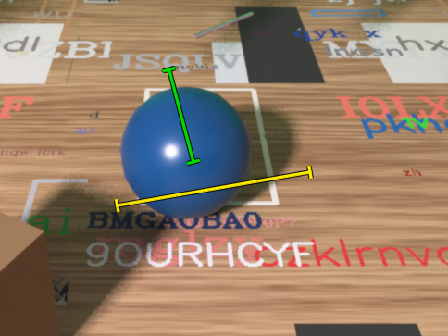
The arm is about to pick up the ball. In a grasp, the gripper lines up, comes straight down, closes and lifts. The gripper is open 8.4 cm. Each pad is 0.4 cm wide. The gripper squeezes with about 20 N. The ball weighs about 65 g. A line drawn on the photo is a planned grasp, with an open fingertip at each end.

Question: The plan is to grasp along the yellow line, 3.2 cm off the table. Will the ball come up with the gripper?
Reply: No
